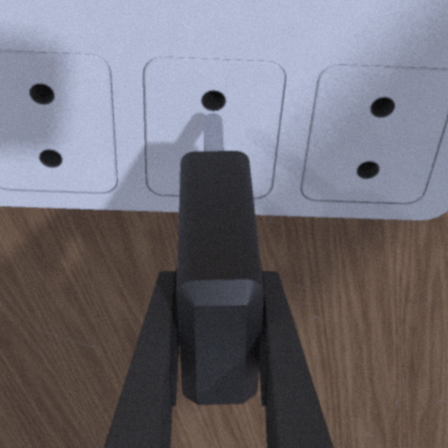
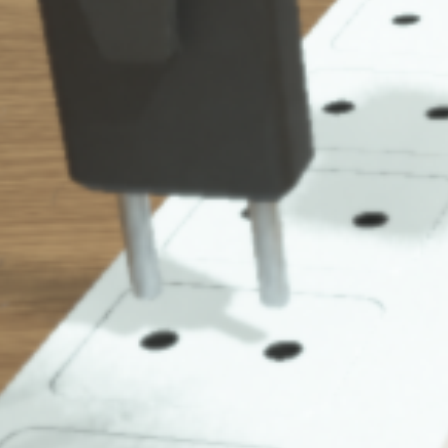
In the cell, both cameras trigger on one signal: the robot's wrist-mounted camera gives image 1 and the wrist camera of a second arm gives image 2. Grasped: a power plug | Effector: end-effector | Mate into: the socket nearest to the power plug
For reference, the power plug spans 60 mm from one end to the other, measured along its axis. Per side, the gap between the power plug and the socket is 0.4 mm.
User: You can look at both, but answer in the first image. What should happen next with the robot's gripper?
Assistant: Twist the power plug 3° clockwise, as seen from its rear end. Then guide it straight in.
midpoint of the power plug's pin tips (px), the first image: [213, 153]
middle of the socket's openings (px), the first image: [212, 133]
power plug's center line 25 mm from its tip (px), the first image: [215, 223]
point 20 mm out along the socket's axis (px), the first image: [211, 185]
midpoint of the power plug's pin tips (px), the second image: [211, 298]
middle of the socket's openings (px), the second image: [221, 345]
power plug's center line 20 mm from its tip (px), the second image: [193, 175]
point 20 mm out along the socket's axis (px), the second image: [202, 223]
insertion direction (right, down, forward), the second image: [0.05, 0.87, 0.49]
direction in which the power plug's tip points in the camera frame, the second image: [0.03, 0.86, 0.51]
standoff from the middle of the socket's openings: 8.1 mm
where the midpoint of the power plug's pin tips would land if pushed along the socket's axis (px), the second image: [219, 346]
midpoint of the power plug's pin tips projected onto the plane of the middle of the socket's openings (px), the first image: [213, 134]
